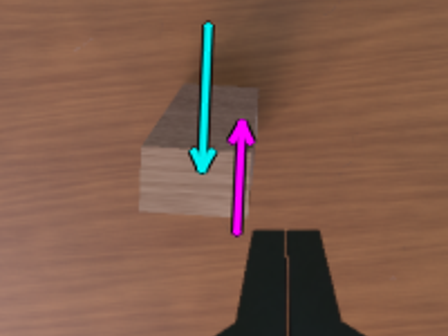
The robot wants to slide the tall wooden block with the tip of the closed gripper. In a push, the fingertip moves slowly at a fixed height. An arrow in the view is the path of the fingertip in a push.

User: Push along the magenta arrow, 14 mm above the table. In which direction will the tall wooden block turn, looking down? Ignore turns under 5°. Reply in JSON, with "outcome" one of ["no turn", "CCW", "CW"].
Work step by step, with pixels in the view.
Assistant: The push goes from (236, 232) to (242, 123).
In the view, it goes mostly up.
The center of mass is at (209, 138). Projected to the push's height, it's at (218, 115).
The push's line passes right of the center of mass.
Pushing up, right of the center of mass, turns it counterclockwise.
Answer: {"outcome": "CCW"}
